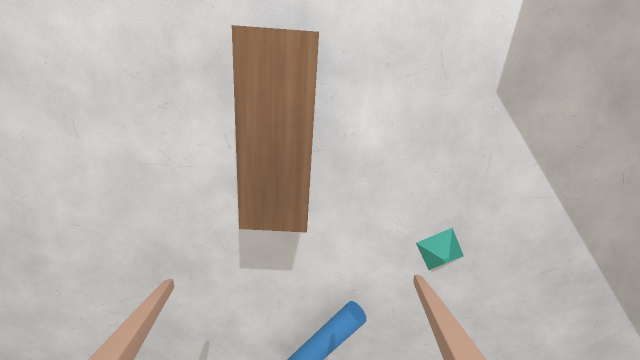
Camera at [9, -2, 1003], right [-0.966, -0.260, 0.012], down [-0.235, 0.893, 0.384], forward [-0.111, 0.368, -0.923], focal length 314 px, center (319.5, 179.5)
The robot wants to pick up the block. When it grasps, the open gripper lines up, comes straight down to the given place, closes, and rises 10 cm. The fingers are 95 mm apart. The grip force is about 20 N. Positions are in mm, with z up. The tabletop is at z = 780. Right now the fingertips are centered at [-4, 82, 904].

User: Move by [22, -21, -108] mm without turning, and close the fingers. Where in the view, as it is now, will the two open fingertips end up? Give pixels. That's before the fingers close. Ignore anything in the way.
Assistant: [210, 142] and [349, 141]

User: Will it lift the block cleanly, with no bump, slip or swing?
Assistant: Yes.

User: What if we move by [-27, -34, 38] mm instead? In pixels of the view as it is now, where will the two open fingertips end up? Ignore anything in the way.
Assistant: [229, 305] and [603, 298]

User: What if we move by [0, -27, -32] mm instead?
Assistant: [208, 188] and [415, 185]

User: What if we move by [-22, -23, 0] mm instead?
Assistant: [238, 247] and [490, 243]

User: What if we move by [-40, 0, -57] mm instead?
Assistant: [285, 228] and [449, 225]
